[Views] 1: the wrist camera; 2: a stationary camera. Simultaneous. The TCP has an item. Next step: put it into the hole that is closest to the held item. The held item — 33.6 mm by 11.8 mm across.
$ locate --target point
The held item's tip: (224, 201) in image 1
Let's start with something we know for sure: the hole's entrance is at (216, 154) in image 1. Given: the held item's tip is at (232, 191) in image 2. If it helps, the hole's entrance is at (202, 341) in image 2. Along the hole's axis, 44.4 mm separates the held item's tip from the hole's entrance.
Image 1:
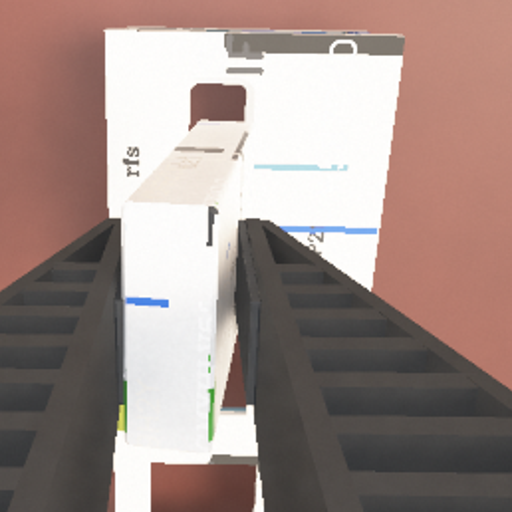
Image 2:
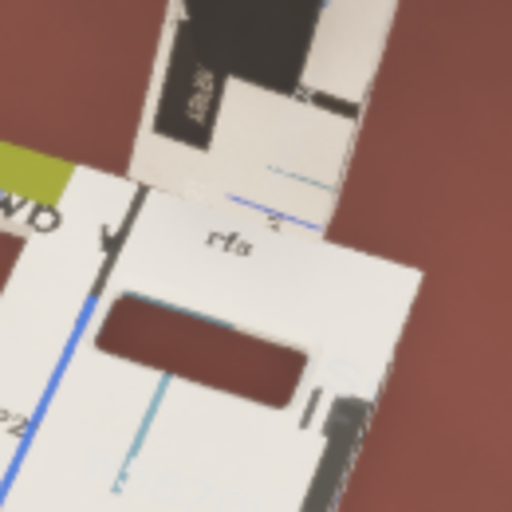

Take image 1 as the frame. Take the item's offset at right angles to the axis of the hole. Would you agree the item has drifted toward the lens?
Yes
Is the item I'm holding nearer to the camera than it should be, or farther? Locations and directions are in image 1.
It's nearer than it should be.
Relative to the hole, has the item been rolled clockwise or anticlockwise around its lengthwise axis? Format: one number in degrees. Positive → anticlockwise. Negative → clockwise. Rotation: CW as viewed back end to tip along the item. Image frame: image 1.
+0.8
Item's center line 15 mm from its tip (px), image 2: (249, 127)
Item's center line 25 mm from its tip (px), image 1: (209, 237)
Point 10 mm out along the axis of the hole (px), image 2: (205, 308)
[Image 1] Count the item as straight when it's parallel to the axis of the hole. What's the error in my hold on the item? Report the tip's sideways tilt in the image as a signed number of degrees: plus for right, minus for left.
7.9°
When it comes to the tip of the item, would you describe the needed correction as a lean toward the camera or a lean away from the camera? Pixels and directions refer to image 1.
Toward
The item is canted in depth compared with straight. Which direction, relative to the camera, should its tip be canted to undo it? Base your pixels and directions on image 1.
Toward the camera
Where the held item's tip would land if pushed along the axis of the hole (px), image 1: (216, 143)
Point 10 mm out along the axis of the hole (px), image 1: (217, 165)
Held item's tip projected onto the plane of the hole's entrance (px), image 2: (217, 346)
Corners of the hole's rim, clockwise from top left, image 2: (118, 278), (314, 341), (288, 406), (89, 341)
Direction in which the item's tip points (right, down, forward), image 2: [-0.11, 0.72, 0.69]
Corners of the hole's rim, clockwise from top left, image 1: (189, 84), (247, 85), (240, 218), (186, 217)
